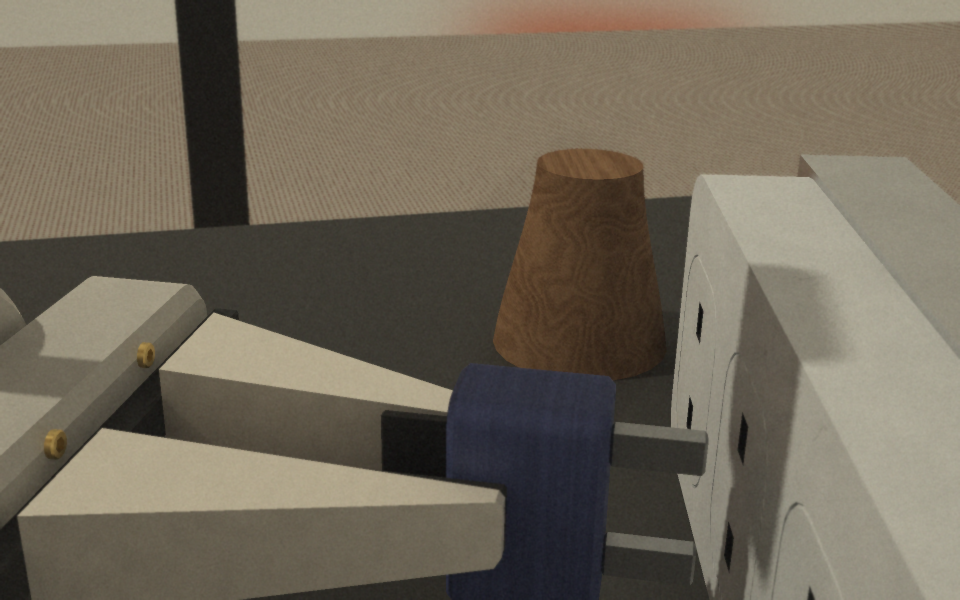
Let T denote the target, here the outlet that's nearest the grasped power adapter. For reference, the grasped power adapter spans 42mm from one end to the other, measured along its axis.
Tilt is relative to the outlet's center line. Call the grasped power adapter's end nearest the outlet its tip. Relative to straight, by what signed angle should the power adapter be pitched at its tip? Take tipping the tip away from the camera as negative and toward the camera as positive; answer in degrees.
-8°

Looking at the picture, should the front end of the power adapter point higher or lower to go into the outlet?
higher

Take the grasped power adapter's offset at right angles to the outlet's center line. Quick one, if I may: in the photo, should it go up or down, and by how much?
Up, 2.9 mm

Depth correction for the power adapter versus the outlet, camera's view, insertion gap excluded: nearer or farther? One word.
farther
